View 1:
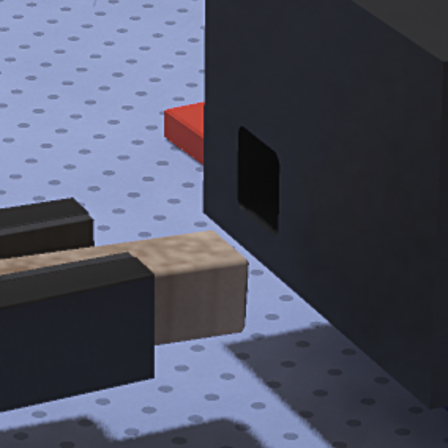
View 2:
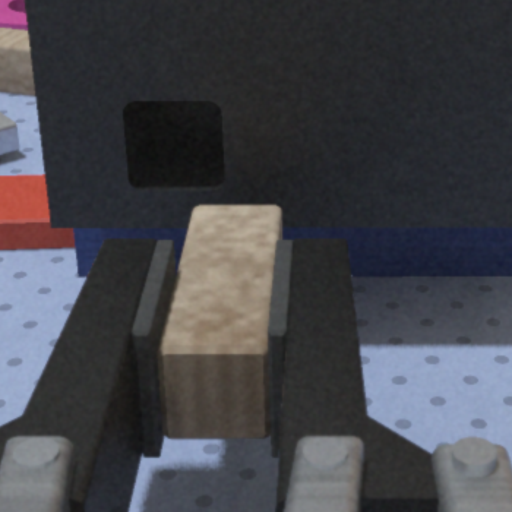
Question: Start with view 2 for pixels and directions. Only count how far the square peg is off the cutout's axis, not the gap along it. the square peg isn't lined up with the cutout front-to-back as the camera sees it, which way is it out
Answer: back, away from the camera

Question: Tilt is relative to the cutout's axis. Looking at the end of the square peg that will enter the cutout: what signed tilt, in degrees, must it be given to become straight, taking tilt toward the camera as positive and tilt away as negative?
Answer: 3°

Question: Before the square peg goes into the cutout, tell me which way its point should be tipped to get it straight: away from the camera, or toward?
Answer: Toward

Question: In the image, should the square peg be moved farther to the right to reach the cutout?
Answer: No

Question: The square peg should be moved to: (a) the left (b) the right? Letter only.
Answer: a

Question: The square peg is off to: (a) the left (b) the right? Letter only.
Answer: b
